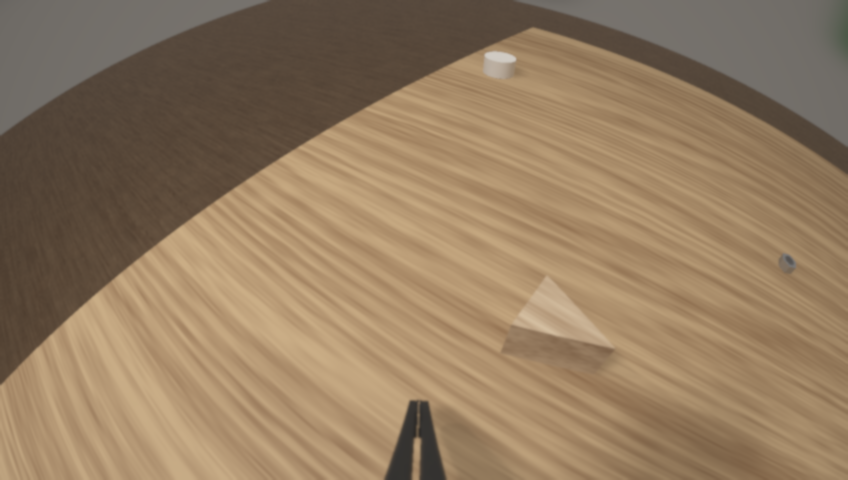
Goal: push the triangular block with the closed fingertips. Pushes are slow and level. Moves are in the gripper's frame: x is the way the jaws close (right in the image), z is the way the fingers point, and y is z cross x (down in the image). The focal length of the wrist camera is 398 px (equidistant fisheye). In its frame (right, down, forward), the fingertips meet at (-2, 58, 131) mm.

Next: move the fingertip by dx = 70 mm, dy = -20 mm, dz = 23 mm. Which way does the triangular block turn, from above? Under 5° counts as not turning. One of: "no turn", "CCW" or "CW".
CCW

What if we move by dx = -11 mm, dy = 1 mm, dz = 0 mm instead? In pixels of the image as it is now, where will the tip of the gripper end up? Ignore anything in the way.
(388, 406)
